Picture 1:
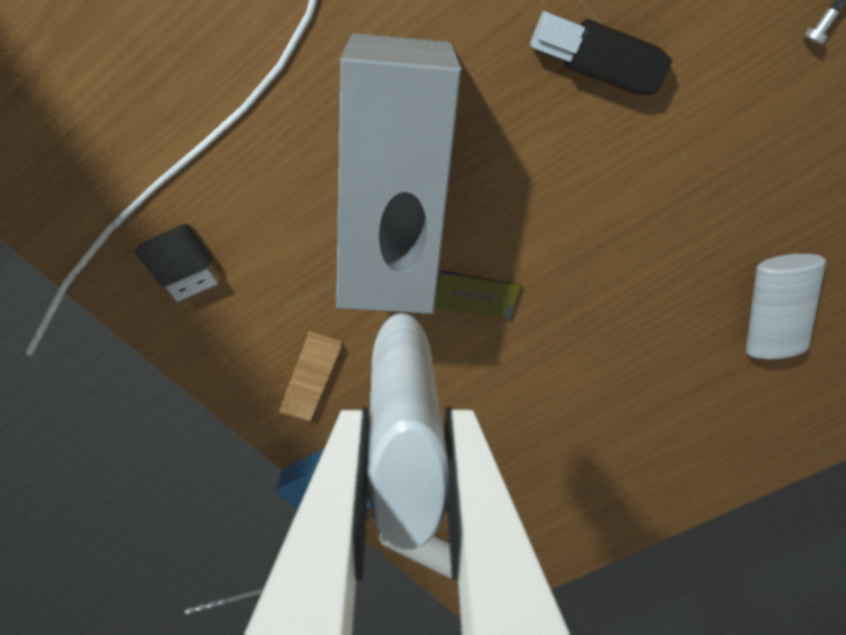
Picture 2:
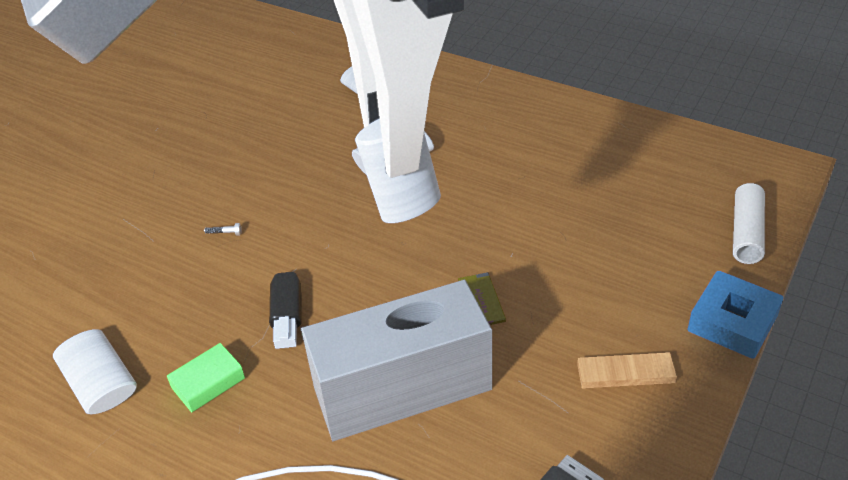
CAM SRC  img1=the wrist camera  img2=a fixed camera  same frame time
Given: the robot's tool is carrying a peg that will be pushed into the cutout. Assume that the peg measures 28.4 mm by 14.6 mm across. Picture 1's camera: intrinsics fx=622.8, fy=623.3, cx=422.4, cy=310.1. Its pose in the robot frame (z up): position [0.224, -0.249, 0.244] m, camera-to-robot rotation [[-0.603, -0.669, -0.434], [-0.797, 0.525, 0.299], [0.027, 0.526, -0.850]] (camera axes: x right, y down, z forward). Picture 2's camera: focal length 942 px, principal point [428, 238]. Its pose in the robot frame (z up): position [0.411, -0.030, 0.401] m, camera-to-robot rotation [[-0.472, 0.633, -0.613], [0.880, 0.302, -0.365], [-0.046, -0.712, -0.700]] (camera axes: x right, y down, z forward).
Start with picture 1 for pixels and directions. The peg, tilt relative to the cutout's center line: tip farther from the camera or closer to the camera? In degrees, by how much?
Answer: farther, 9 degrees

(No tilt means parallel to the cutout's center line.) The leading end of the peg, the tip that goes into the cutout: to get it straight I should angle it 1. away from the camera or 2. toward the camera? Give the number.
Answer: 2

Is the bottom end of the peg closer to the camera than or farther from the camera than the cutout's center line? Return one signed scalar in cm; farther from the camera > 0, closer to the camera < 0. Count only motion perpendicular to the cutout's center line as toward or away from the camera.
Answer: 0.26

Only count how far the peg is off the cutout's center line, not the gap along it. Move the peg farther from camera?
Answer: No

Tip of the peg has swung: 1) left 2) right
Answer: 1

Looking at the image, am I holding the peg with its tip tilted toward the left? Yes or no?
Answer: Yes

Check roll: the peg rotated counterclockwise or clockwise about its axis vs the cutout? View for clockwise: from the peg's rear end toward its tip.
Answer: counterclockwise
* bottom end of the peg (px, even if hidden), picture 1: [401, 364]
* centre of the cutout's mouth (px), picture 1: [402, 233]
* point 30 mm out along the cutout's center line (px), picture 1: [402, 276]
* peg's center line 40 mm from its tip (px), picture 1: [407, 465]
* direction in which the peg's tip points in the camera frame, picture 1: [-0.06, -0.39, 0.92]
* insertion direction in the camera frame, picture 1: [-0.03, -0.53, 0.85]
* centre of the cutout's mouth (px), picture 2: [415, 315]
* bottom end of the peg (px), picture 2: [411, 208]
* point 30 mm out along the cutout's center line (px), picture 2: [411, 273]
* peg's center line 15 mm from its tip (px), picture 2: [404, 183]
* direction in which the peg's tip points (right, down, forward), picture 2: [0.20, 0.67, 0.71]
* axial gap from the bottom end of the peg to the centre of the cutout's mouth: 7.08 cm
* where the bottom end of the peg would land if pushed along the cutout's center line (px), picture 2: [420, 313]
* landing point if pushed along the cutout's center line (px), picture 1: [402, 240]
